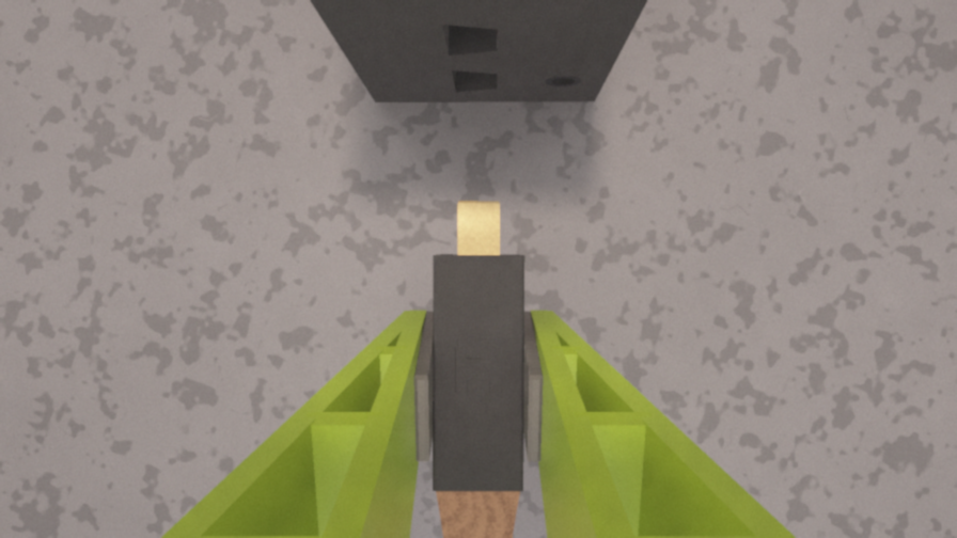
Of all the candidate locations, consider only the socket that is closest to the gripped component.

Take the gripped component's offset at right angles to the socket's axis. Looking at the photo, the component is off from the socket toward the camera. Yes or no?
No
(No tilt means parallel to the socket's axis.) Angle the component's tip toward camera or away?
away
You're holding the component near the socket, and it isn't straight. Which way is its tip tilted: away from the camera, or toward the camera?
toward
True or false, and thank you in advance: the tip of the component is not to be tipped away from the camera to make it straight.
False
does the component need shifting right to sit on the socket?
no
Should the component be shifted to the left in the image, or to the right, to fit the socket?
It should be shifted to the left.
